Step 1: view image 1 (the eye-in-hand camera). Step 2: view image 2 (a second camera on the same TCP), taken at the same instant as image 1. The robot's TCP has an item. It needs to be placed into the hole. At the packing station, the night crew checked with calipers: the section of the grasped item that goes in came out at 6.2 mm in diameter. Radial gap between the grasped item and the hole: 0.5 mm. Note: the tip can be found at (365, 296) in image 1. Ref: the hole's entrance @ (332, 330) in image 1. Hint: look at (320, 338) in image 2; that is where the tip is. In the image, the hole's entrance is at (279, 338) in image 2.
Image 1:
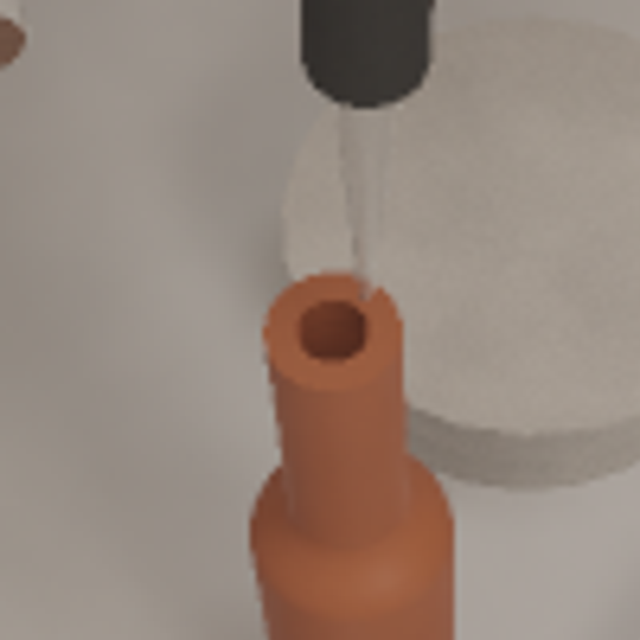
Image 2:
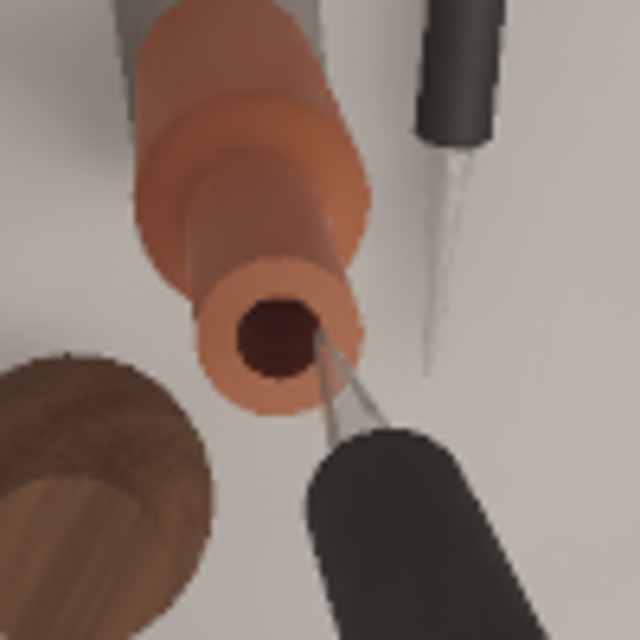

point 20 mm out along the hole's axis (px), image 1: (321, 207)
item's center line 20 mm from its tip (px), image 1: (365, 167)
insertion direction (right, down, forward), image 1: [0.03, 0.38, 0.92]
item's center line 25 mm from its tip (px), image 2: (365, 452)
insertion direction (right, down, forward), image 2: [0.01, -0.25, 0.97]
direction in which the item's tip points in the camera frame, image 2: [-0.03, -0.24, 0.97]
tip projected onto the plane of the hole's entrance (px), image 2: (314, 315)
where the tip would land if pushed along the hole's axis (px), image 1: (367, 328)

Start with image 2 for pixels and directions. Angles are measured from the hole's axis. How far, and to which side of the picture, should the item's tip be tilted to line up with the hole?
2° to the right

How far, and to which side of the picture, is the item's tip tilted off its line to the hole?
2° to the left

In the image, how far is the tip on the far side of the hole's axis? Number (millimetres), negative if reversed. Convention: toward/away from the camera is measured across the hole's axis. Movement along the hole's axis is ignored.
-1

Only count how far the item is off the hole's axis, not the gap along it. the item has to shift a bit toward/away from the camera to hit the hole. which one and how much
away, 1 mm

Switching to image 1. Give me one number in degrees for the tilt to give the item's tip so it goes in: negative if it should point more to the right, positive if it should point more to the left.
-2°

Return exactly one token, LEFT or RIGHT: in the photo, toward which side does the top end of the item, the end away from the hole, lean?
RIGHT
